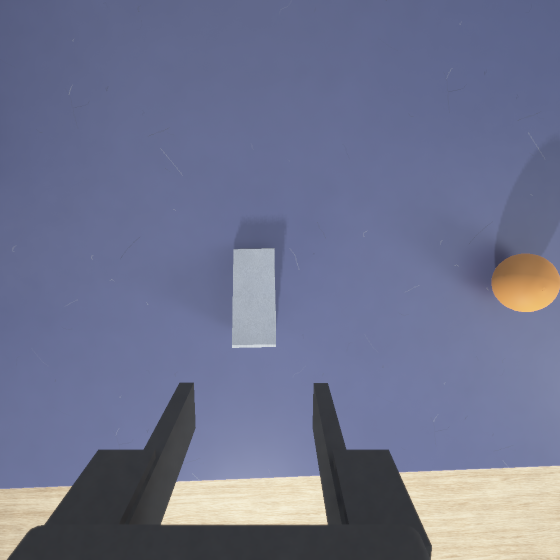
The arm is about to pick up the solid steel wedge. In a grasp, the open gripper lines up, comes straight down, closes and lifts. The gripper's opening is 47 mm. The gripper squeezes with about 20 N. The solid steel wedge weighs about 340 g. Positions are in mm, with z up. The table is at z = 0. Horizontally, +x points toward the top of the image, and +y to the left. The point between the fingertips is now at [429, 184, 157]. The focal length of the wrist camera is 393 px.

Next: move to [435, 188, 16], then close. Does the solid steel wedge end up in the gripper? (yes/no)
yes

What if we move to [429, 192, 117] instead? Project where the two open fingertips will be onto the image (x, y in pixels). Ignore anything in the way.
[196, 363] and [290, 363]

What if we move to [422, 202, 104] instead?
[182, 364] and [270, 364]

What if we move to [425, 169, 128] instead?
[241, 378] and [339, 378]

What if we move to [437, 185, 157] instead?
[192, 385] and [310, 385]
